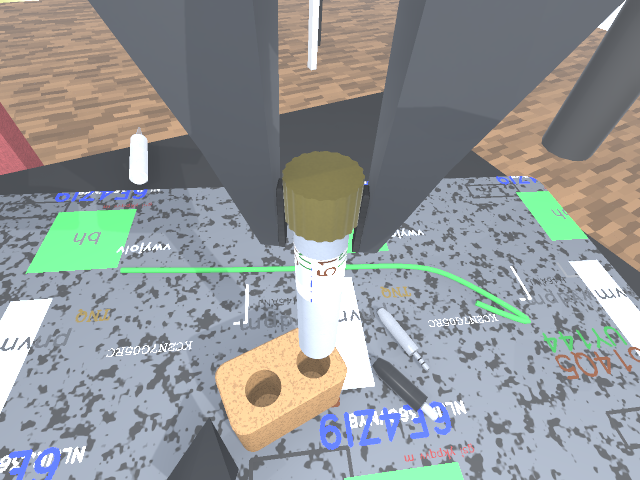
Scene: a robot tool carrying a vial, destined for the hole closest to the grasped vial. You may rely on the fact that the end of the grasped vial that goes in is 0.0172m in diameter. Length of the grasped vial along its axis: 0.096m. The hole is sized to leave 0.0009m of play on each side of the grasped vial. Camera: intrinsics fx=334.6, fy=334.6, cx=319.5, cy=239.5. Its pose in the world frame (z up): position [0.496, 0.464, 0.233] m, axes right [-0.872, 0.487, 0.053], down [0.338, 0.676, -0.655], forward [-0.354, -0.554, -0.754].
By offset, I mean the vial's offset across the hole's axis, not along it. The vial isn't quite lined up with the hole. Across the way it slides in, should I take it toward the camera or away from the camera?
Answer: away
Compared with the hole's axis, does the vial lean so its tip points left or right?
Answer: right
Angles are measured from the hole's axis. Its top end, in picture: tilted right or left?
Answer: left
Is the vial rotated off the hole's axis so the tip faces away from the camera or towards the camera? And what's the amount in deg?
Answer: towards, 1°
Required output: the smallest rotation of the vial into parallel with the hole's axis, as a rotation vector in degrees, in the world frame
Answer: [-2, -1, 0]
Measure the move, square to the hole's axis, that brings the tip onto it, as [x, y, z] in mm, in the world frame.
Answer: [-1.8, -4.3, 0.0]
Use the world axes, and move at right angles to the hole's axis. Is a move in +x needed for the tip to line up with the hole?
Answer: no
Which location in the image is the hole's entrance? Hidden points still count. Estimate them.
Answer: (313, 361)
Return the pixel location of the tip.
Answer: (317, 342)
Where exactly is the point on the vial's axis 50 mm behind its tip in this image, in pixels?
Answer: (319, 279)
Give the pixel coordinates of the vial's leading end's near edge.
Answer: (315, 357)
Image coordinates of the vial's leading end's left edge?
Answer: (300, 340)
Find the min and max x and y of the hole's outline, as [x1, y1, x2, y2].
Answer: [296, 344, 330, 378]
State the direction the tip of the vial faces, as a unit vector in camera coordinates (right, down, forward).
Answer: [-0.02, 0.68, 0.74]
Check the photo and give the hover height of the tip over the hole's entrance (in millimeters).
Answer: 35.7 mm
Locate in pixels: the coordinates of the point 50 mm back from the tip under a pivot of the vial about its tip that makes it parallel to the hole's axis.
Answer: (323, 282)
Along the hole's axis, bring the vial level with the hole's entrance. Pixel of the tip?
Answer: (314, 369)
